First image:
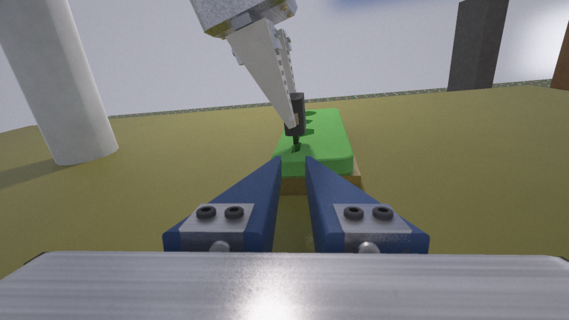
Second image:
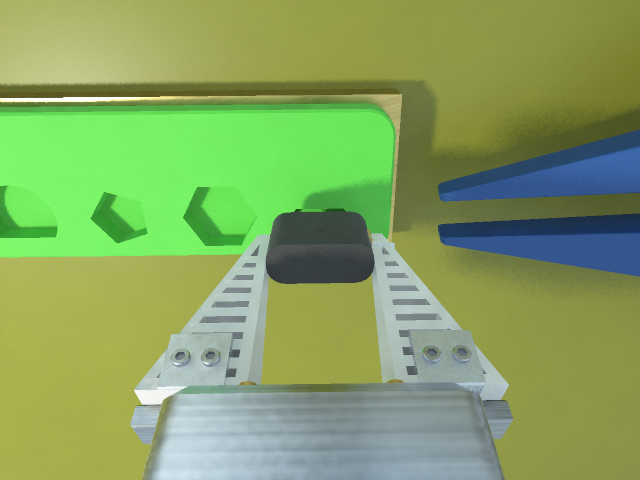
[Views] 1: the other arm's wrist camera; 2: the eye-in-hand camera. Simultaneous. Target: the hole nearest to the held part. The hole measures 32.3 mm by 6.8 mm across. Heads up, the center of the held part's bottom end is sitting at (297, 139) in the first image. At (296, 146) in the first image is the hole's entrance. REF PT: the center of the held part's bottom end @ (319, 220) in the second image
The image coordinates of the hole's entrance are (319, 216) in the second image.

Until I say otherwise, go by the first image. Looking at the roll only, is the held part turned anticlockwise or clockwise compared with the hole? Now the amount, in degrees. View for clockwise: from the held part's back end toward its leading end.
0°
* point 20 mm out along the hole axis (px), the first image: (294, 124)
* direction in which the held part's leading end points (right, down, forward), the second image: [-0.01, -0.46, 0.89]
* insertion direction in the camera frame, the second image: [-0.01, -0.46, 0.89]
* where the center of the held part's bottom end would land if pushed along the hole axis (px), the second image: (319, 214)
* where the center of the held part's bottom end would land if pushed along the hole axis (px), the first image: (297, 146)
